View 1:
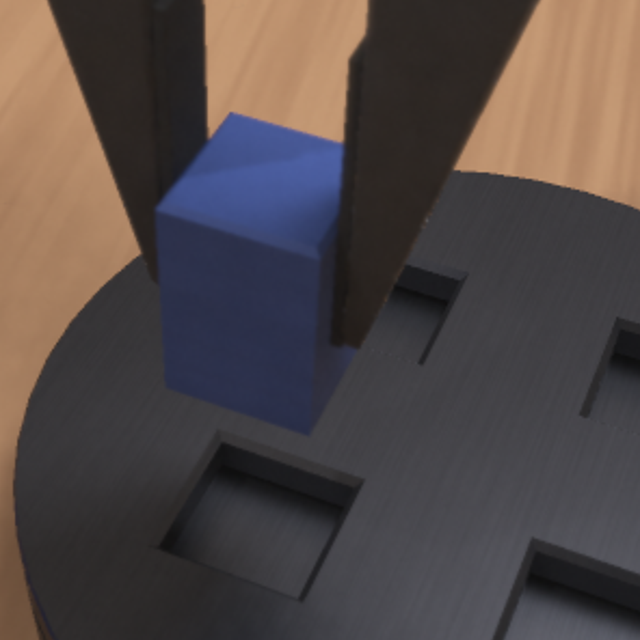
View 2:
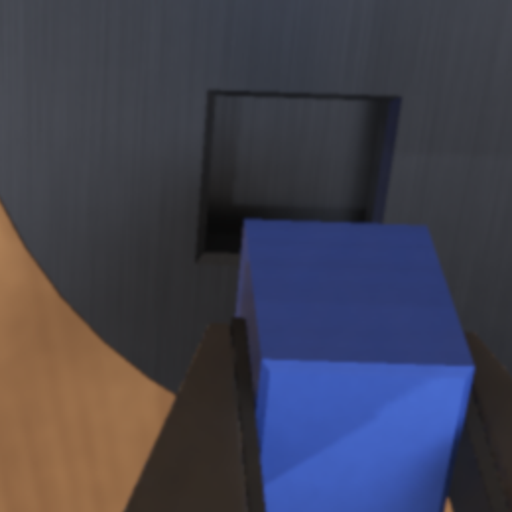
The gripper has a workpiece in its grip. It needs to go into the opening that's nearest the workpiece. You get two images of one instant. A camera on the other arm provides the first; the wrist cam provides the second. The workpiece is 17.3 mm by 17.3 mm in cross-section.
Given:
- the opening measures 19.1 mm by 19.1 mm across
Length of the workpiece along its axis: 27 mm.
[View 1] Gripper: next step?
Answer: Shift the workpiece 0.7 mm to the left. Then guide it straight in.
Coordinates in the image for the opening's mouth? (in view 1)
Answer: (258, 511)
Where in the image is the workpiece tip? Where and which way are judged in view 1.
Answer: (267, 364)
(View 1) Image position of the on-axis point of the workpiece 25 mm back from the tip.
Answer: (272, 192)
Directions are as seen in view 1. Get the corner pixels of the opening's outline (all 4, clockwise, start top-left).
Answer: (222, 436), (354, 482), (298, 593), (157, 541)
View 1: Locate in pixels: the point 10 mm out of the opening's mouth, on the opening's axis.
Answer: (259, 462)
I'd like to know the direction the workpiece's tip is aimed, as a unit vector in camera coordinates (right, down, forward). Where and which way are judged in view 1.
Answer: [-0.02, 0.66, 0.75]
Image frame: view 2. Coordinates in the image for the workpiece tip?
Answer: (324, 299)
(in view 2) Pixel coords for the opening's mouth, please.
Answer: (294, 183)
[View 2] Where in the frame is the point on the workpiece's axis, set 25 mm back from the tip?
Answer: (352, 442)
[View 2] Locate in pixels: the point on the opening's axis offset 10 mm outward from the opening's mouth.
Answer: (302, 223)
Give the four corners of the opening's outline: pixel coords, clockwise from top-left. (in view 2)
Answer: (216, 99), (391, 105), (367, 262), (204, 256)
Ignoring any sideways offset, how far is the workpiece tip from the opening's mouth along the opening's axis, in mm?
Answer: 27.4 mm
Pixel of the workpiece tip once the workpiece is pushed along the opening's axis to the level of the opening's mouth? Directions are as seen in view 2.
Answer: (300, 181)
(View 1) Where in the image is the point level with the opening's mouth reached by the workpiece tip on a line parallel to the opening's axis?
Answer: (263, 511)
